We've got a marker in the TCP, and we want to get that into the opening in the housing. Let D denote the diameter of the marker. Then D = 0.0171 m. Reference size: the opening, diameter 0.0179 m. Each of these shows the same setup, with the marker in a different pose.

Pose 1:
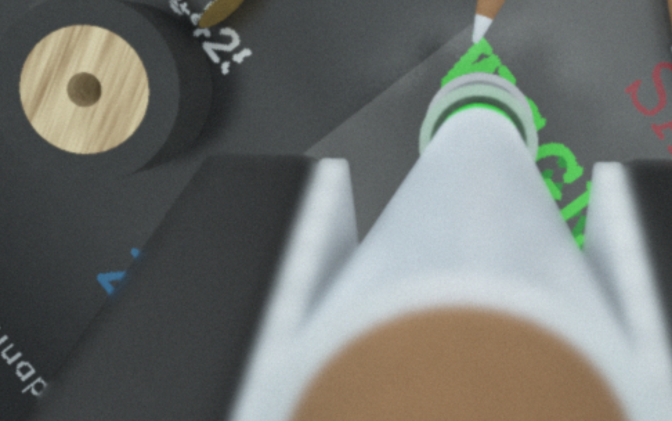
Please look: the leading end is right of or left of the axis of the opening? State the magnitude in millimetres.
0.0 mm
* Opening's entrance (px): x=478, y=144

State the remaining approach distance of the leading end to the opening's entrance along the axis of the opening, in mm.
Hard to tell when looking along the axis: probably 0 to 12 mm. A side view would help.

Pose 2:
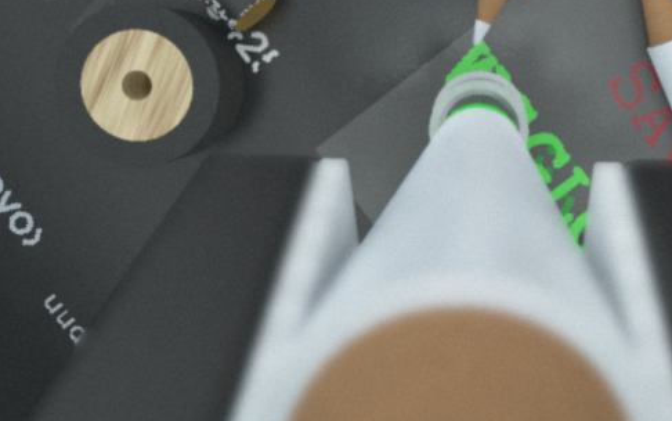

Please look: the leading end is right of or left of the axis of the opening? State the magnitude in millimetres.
0.0 mm
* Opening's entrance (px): x=479, y=129

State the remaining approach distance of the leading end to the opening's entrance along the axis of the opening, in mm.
Hard to tell when looking along the axis: probably 23 to 40 mm. A side view would help.

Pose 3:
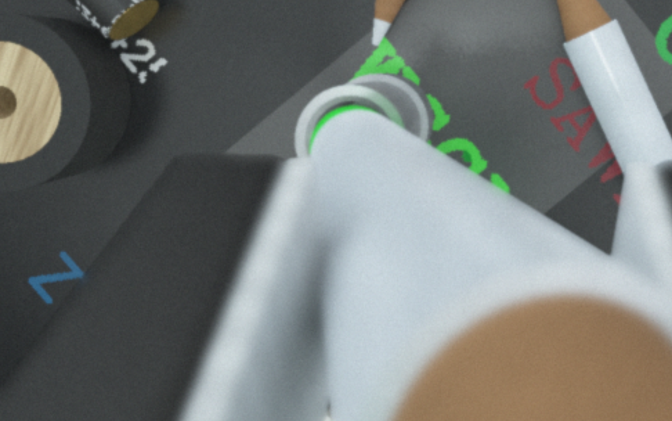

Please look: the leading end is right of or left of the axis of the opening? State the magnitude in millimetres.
Right, 3.2 mm
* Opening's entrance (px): x=350, y=140

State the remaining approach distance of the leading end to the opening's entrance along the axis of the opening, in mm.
Hard to tell when looking along the axis: probably 10 to 26 mm. A side view would help.
